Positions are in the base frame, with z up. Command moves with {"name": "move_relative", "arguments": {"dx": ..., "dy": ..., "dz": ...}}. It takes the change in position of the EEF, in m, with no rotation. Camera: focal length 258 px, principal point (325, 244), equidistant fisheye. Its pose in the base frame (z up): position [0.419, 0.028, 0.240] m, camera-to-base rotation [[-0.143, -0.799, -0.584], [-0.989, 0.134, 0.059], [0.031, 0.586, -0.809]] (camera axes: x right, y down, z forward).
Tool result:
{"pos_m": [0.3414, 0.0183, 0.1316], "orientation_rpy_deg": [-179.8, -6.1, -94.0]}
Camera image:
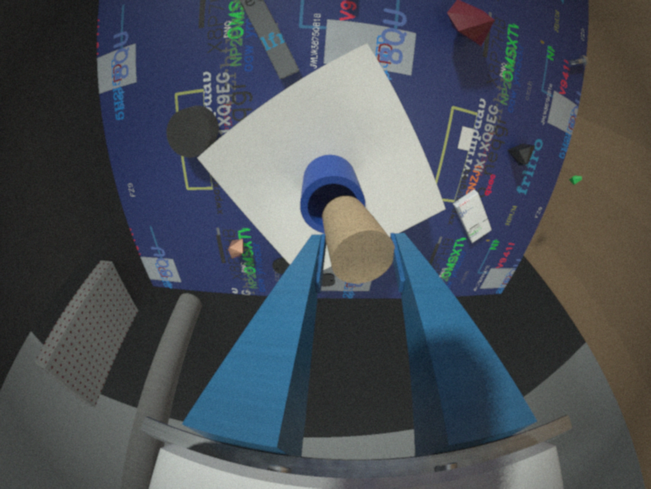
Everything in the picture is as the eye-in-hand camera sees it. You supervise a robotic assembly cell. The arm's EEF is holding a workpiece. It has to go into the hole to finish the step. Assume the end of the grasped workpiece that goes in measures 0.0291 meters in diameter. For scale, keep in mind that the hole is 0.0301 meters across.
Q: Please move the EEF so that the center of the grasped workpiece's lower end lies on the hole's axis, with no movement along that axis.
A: {"name": "move_relative", "arguments": {"dx": 0.0051, "dy": 0.0056, "dz": 0.0000}}
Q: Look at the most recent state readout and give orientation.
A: [-179.8, -6.1, -94.0]
